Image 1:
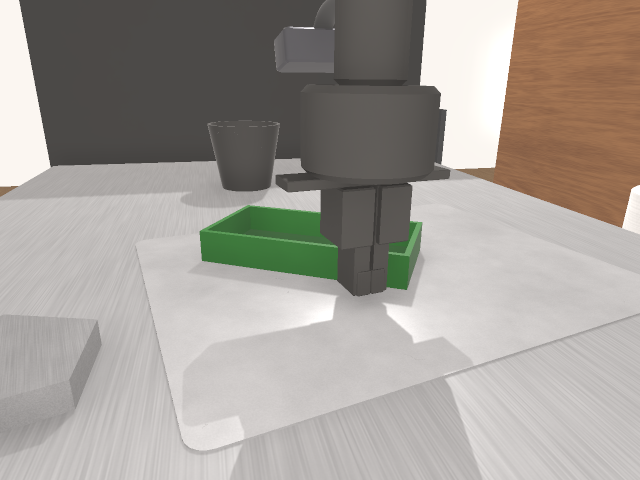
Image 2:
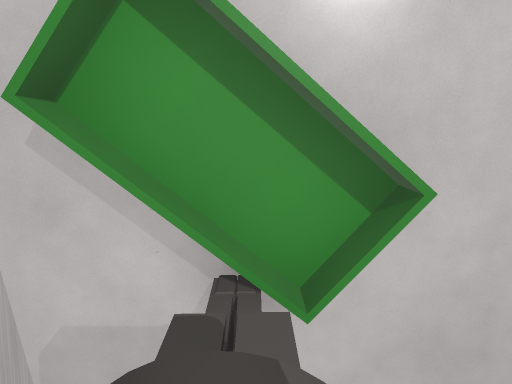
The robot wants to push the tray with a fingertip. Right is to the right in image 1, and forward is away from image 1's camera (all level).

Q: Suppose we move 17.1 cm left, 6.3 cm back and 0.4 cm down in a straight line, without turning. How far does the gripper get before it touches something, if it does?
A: About 14.5 cm
